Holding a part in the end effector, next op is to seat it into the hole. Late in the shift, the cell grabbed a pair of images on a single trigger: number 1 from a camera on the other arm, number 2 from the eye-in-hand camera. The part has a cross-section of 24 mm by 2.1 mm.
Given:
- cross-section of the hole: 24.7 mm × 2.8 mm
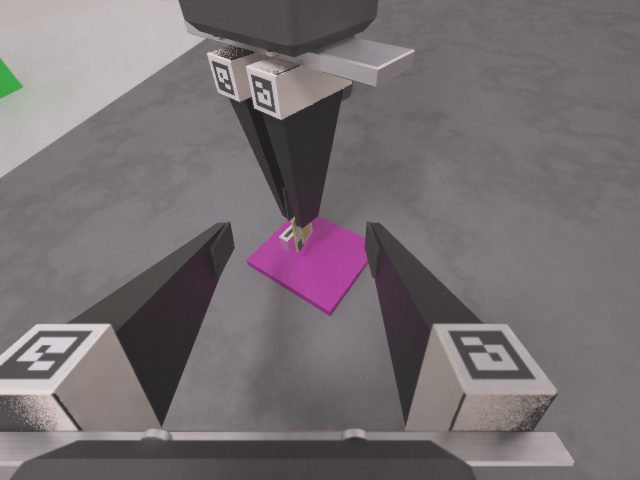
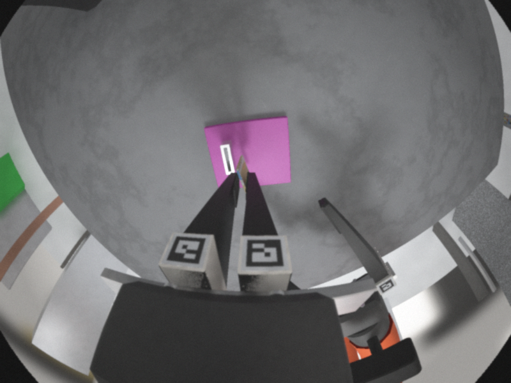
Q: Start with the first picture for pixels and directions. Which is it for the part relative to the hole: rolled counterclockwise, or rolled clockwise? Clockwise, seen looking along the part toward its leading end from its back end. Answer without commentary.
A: Counterclockwise
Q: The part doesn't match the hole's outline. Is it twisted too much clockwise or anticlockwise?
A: anticlockwise
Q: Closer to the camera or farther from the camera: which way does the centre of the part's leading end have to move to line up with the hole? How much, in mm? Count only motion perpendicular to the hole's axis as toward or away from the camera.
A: 17.4 mm farther
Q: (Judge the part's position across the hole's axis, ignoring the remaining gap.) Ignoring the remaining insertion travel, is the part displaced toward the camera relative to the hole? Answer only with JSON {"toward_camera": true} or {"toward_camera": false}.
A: {"toward_camera": true}
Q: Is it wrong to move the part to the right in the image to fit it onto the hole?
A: Yes
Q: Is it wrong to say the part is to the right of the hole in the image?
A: No
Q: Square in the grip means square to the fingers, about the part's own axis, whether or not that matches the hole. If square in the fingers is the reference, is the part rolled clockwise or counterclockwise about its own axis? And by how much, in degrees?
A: 18.0° counterclockwise
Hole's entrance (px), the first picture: (295, 226)
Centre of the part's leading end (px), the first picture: (304, 241)
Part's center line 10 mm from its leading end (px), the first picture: (303, 232)
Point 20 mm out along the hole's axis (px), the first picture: (292, 208)
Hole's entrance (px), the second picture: (227, 160)
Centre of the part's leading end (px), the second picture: (245, 166)
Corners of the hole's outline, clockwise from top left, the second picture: (223, 148), (226, 147), (231, 171), (228, 171)
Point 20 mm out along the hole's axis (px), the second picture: (224, 169)
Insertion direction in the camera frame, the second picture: [0.00, -0.51, 0.86]
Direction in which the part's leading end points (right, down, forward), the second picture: [0.04, -0.49, 0.87]
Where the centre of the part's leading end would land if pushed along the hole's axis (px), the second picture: (246, 166)
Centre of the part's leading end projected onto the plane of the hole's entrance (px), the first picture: (305, 241)
